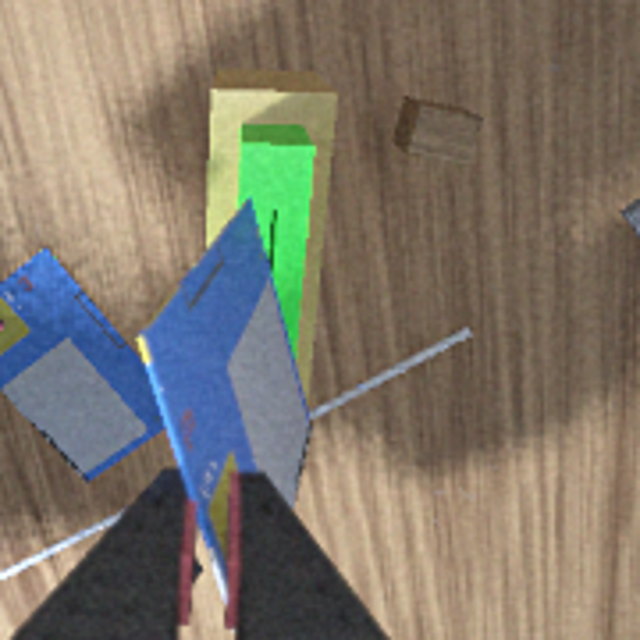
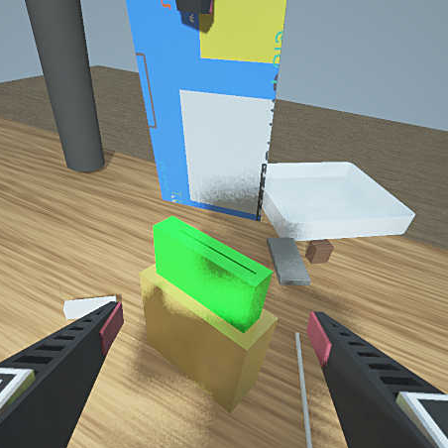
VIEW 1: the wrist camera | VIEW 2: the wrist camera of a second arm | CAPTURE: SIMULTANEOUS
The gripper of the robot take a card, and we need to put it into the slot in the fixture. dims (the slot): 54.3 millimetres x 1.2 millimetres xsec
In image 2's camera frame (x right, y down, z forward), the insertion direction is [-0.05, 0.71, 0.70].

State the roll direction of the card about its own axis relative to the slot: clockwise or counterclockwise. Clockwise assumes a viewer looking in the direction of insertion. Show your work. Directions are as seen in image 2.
Across its tip, its midline runs from (165, 199) to (257, 220)
Matched to the slot, that would run from (174, 191) to (249, 230)
So it's rolled about 19° counterclockwise
So: counterclockwise
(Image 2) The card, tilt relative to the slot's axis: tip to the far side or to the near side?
far side
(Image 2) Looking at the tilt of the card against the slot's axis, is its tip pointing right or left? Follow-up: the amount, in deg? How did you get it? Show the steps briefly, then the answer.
Tip at (209, 209)
50 mm back along its center line: (204, 103)
If it were straight, that would be at (217, 97)
The difference has a component of 12.1 px left
At about 2.55 px/mm, that's 12.1 / 2.55 = 4.7 mm
Its tail end leans asin(4.7 / 50) = 5° that way, so its tip points right
So: 5 degrees right
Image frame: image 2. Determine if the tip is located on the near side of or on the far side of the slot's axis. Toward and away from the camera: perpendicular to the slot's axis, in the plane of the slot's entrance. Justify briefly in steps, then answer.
Image 2: tip at (209, 209), slot at (215, 250)
Image 1: tip at (281, 317), slot at (266, 321)
Let g be the gap along the axis, d the offset away from image 2's camera, and s the offset to the right in image 2
s ≈ -5.0 mm
In image 2 it looks 20.3 mm out along the axis: 0.8 g + 0.6 d + 0.01 s = 20.3
In image 1 it looks 3.3 mm across the axis (right is positive): 0.88 d + 0.48 s = 3.3
Solving: g = 20.6 mm, d = 6.5 mm
So: far side
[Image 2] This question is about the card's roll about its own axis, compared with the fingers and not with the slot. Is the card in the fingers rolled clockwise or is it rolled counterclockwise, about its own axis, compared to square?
counterclockwise
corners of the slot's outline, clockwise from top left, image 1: (271, 213), (277, 214), (262, 418), (257, 417)
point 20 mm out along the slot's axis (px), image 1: (269, 350)
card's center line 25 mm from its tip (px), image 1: (265, 358)
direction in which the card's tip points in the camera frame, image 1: [0.23, -0.43, 0.87]
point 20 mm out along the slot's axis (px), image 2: (218, 218)
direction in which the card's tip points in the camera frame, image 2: [0.05, 0.61, 0.79]
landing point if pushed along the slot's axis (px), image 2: (206, 242)
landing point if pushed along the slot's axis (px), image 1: (277, 290)
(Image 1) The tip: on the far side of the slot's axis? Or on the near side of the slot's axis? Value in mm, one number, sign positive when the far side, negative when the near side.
-7.5
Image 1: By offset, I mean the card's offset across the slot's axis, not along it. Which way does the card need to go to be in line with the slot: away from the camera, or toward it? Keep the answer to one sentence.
It needs to go away from the camera.
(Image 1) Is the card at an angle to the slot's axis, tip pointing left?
no
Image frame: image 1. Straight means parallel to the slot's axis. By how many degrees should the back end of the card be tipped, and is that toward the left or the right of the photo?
10°, toward the right.
